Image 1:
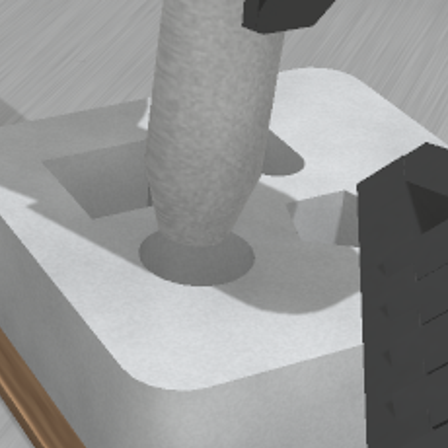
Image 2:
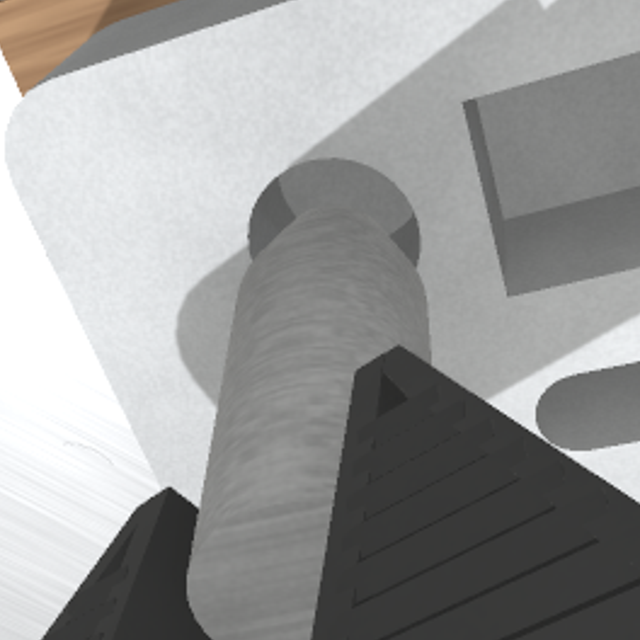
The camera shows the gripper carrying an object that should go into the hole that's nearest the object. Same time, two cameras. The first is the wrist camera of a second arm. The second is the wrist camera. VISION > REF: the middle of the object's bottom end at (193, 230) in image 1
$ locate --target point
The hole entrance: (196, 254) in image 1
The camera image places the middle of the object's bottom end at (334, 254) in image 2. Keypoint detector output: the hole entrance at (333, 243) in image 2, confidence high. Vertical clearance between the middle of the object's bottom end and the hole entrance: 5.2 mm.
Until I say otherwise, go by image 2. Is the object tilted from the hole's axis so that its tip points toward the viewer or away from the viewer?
Toward
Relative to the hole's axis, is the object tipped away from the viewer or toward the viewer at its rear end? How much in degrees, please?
4 degrees away
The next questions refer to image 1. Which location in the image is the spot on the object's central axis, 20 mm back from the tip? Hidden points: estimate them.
(207, 134)
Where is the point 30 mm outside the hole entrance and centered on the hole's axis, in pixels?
(206, 117)
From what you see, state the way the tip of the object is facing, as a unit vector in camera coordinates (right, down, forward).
[-0.09, 0.82, 0.56]
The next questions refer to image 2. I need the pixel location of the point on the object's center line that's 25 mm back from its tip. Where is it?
(328, 366)
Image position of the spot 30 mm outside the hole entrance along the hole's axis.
(303, 354)
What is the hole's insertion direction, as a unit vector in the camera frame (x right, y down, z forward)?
[0.13, -0.59, 0.79]
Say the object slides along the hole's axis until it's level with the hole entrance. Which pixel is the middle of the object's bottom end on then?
(338, 237)
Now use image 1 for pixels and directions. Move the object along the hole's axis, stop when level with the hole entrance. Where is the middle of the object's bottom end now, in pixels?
(191, 252)
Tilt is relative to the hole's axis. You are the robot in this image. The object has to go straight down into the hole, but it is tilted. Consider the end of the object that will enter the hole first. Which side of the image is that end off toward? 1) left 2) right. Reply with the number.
1
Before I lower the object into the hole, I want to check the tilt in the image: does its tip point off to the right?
No
